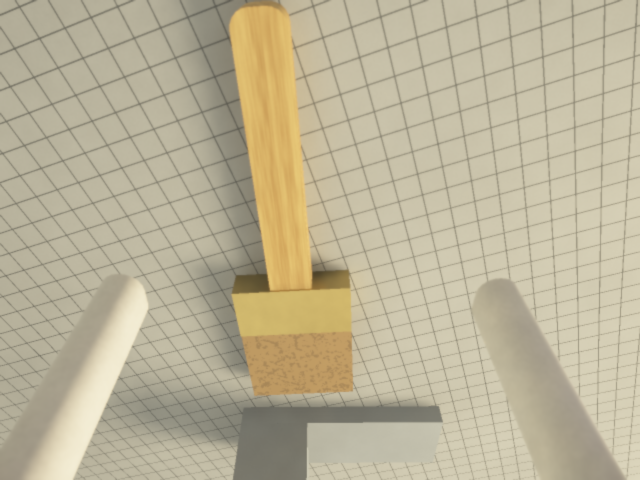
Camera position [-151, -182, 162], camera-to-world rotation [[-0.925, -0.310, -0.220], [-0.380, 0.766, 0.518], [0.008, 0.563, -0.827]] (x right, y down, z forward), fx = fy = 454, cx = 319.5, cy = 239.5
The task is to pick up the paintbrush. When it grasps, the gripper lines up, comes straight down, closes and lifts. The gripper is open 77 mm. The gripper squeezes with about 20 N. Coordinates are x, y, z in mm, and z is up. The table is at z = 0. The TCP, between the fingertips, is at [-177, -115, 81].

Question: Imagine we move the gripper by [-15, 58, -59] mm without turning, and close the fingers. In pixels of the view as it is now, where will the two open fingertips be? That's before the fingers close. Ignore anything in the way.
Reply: [202, 309] and [386, 310]

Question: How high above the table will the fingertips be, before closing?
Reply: 22 mm

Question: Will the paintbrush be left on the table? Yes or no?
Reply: Yes

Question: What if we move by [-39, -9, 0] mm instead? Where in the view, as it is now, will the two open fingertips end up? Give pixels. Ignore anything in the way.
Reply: [314, 311] and [626, 314]

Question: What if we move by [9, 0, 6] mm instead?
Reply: [96, 299] and [443, 303]
